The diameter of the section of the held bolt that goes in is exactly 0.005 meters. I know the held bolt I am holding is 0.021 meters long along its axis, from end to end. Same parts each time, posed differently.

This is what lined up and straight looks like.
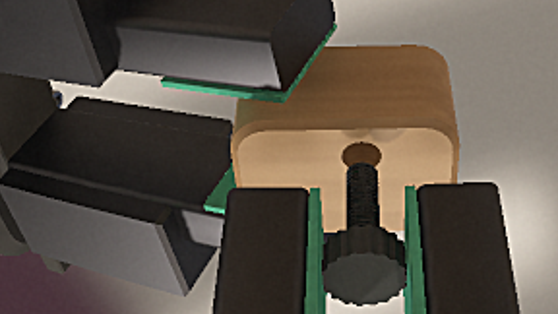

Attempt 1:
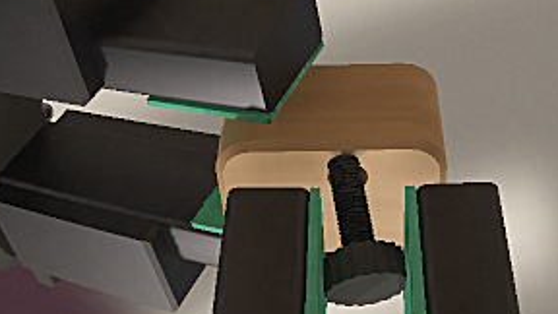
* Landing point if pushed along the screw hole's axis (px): (342, 154)
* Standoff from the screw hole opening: 1.5 mm

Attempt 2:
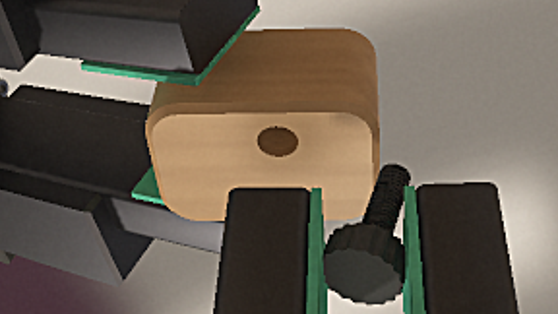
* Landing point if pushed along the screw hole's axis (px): (394, 164)
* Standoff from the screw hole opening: 2.3 mm

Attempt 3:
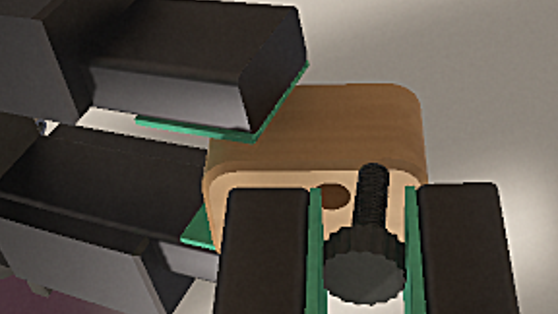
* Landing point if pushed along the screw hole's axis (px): (374, 171)
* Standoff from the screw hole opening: 0.4 mm

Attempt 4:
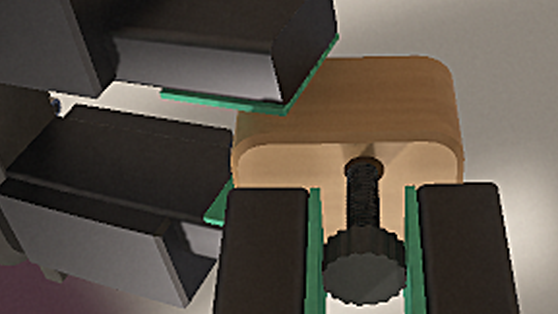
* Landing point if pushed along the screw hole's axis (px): (362, 171)
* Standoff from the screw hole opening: 0.2 mm

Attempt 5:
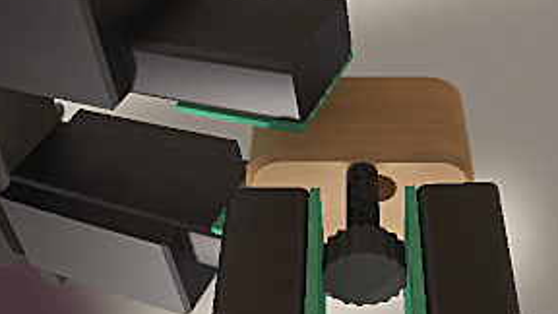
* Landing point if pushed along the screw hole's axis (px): (361, 169)
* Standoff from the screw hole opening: 0.7 mm

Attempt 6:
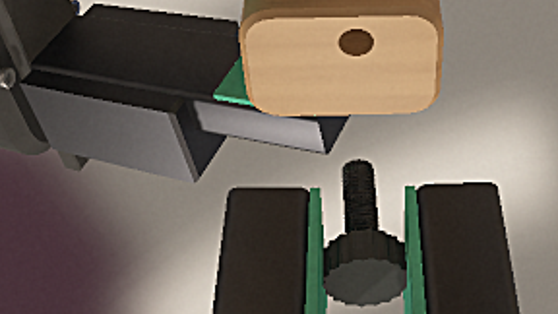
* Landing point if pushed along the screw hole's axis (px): (355, 47)
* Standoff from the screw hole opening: 28.2 mm
